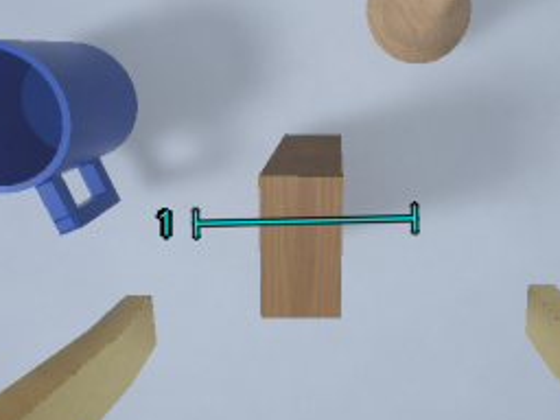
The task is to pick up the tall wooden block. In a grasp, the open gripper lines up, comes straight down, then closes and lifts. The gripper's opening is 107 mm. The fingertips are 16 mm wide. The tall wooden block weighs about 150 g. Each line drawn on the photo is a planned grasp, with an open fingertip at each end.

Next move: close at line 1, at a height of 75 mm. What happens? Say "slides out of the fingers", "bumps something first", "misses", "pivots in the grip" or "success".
success
